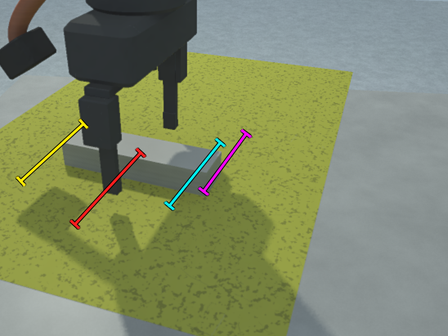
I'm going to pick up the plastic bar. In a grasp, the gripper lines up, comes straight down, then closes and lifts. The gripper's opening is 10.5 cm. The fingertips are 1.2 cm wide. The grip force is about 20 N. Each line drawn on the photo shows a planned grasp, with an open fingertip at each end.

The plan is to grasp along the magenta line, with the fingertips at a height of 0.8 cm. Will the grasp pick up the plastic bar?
No
